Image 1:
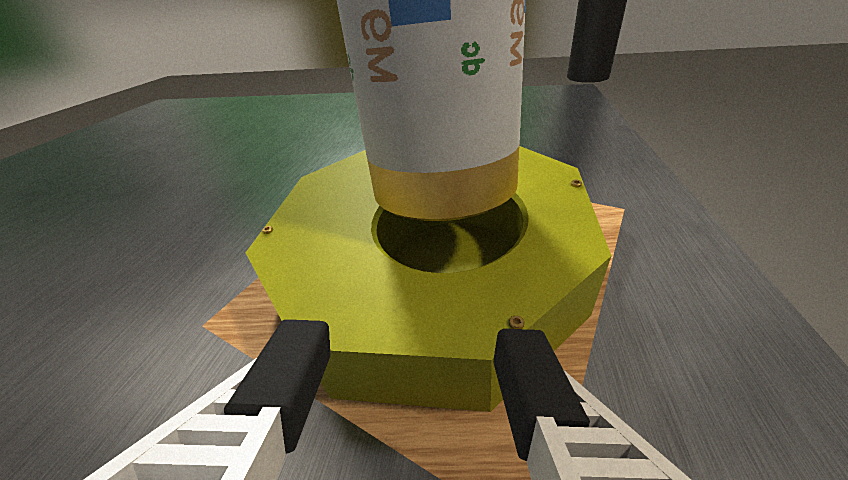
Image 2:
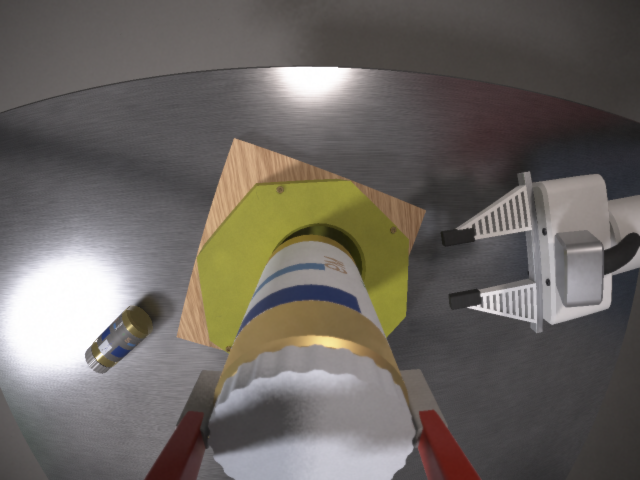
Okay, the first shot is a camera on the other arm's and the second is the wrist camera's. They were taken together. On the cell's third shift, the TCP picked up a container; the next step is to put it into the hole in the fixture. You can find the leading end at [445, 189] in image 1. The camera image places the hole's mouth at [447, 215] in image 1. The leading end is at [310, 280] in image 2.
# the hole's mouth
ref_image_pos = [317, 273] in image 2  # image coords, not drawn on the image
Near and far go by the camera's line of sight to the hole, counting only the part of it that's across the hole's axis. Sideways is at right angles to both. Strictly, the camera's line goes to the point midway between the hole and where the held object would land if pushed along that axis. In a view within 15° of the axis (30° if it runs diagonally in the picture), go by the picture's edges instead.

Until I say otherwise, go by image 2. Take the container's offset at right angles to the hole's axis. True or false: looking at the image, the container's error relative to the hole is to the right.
False
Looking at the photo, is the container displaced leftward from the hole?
Yes
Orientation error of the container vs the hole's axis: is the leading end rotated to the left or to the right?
Right
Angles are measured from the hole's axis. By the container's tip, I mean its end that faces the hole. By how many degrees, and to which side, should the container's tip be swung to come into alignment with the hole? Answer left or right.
9 degrees, left
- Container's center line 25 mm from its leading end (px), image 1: [440, 132]
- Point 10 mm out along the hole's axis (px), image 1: [446, 197]
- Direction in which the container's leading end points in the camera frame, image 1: [0.09, 0.85, 0.51]
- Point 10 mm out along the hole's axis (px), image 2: [320, 277]
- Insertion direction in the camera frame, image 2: [-0.20, -0.21, 0.96]
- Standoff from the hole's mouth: 0.94 cm
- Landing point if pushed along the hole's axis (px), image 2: [308, 275]
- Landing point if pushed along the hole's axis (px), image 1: [446, 206]
